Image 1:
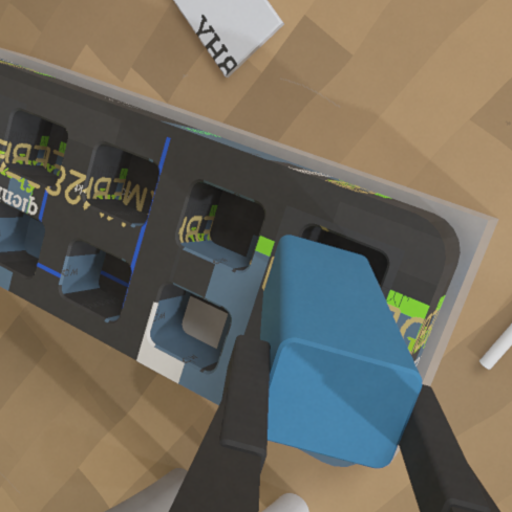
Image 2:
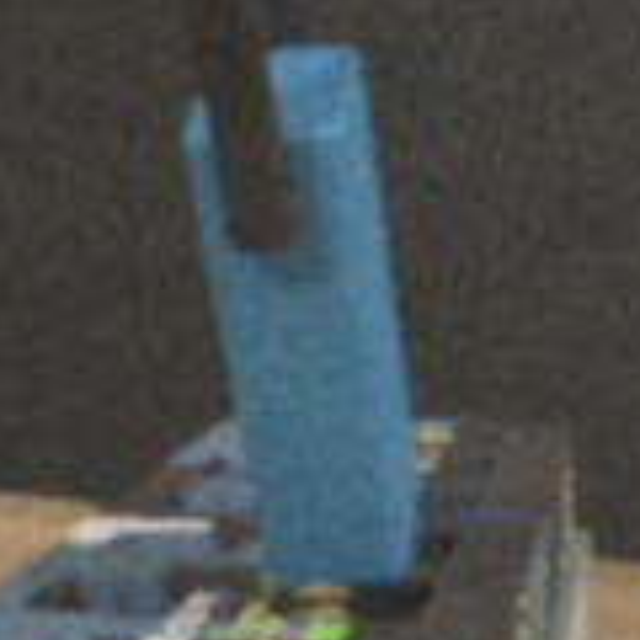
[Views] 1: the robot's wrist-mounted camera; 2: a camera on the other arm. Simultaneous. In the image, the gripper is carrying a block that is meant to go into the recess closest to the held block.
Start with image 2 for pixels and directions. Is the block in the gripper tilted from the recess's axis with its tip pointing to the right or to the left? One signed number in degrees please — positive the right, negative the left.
+7
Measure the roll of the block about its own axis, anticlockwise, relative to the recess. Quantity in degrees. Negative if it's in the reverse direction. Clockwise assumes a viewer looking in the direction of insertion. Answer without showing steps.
+1
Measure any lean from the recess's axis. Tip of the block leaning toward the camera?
No
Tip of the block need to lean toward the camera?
Yes
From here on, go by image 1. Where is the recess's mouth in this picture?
[334, 274]
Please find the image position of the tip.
[315, 278]
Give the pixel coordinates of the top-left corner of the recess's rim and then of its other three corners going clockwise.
[305, 222], [390, 256], [363, 327], [281, 291]
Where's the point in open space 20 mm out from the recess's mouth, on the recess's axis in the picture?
[308, 281]
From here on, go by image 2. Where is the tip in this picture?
[345, 530]
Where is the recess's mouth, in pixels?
[351, 597]
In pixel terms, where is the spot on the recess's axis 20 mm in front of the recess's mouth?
[350, 459]
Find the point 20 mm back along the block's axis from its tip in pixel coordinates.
[326, 415]
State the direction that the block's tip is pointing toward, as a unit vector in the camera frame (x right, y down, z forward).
[0.13, 0.81, 0.58]
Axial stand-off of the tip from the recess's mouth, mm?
9.3 mm
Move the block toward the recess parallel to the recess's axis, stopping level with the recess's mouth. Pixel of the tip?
[345, 594]
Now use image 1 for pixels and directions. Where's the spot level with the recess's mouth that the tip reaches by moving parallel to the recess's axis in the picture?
[326, 275]
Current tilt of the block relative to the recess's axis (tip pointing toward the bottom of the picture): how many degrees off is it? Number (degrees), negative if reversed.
-18
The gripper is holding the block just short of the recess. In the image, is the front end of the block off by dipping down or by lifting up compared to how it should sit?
up
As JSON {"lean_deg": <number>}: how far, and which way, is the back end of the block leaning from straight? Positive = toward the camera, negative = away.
{"lean_deg": 20}
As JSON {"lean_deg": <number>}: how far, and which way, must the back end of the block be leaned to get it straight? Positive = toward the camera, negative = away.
{"lean_deg": -20}
